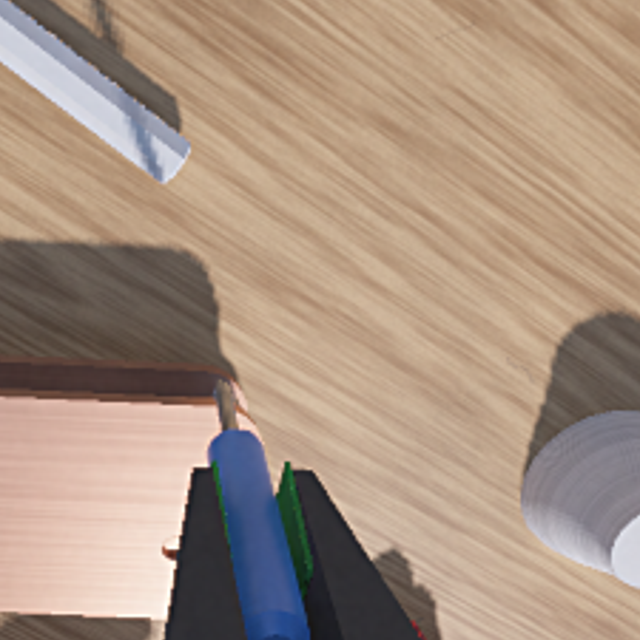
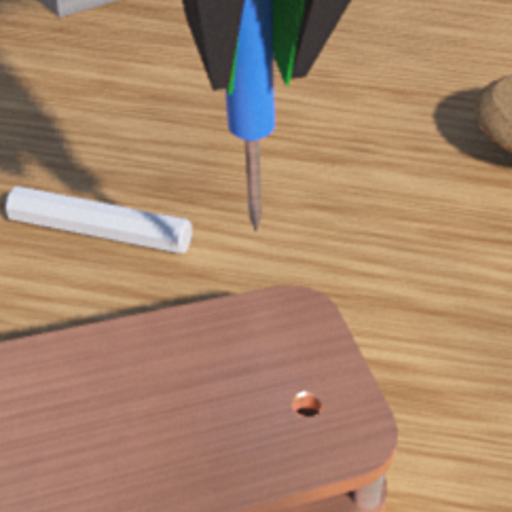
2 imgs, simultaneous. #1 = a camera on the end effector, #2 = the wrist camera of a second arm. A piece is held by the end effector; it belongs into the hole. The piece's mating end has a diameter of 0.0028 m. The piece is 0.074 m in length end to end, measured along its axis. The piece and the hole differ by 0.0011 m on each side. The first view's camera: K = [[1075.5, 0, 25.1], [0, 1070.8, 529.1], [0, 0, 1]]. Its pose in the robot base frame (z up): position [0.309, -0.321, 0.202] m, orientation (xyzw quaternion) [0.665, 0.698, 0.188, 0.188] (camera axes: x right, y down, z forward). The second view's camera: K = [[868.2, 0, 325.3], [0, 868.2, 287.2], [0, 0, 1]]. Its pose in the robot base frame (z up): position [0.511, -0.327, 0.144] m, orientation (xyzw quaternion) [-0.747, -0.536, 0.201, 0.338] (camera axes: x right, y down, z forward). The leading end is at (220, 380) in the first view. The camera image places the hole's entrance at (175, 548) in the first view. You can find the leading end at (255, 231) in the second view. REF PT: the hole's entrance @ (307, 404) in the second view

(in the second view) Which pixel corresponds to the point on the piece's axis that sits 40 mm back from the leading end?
(248, 60)
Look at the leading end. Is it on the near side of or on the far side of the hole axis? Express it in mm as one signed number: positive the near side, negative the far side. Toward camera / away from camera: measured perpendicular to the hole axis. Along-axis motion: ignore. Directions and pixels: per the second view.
-38.2
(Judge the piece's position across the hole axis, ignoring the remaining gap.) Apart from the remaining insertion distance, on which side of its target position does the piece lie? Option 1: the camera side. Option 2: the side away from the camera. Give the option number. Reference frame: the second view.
2
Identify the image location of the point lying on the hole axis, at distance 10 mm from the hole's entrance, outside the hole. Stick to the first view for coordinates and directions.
(181, 576)
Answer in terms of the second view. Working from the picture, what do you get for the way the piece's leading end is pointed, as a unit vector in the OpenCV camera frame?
[-0.03, 0.68, 0.73]
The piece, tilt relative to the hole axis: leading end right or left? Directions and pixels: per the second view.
right
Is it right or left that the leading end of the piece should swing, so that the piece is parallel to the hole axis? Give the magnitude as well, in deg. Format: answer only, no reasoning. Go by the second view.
left, 2.1 degrees
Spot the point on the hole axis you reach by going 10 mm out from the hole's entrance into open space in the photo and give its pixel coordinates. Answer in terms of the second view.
(310, 368)
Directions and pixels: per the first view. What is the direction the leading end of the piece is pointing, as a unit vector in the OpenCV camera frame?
[0.07, -0.54, 0.84]
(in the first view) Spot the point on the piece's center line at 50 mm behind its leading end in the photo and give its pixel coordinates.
(252, 537)
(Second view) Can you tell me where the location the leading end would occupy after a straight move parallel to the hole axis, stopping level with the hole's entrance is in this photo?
(255, 260)
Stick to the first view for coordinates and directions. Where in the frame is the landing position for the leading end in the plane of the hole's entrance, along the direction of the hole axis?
(213, 362)
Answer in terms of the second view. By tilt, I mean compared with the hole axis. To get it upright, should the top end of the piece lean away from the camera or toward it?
away
